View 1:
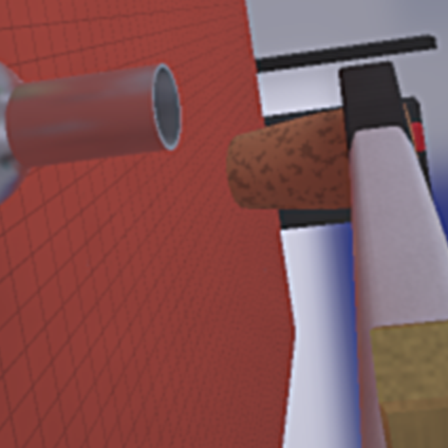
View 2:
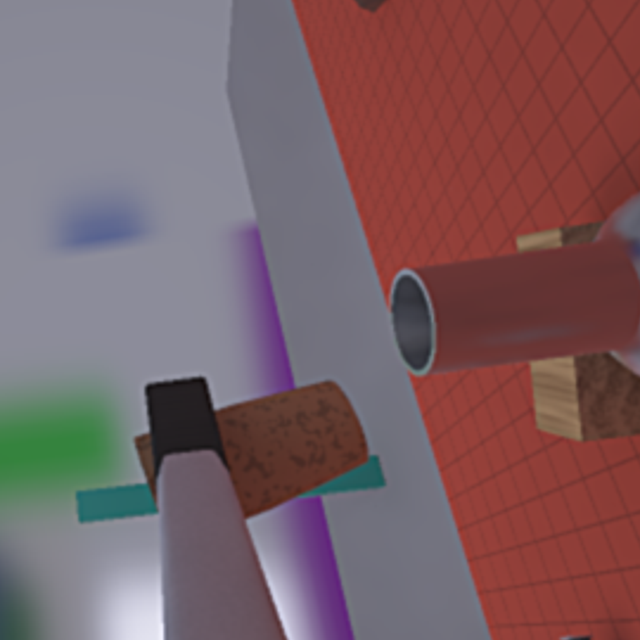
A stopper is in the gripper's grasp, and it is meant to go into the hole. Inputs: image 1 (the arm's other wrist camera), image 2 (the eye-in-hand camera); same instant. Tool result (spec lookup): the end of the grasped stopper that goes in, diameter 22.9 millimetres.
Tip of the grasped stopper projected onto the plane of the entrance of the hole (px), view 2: (470, 405)
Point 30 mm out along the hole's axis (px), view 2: (285, 340)
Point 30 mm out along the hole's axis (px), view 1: (265, 93)
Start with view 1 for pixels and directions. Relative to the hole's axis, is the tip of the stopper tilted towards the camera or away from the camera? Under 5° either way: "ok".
Away
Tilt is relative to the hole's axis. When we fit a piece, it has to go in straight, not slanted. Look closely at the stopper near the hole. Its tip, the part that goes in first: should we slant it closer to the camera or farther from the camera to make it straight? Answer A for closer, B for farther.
A
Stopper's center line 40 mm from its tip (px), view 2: (165, 487)
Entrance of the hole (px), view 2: (410, 322)
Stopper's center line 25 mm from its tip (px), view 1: (336, 158)
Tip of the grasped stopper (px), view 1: (242, 171)
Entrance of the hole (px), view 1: (167, 106)
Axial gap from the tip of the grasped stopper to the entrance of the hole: 24.9 mm
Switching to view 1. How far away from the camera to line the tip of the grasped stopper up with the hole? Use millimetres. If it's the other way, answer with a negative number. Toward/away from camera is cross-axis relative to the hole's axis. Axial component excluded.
22.7
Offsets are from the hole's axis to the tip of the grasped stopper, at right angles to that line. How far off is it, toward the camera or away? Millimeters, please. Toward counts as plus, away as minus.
+22.7 mm
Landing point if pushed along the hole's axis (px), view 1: (147, 183)
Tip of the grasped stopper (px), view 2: (346, 421)
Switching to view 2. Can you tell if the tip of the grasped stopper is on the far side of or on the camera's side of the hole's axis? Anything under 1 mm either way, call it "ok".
Camera's side
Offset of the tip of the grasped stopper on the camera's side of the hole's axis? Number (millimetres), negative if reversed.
23.1
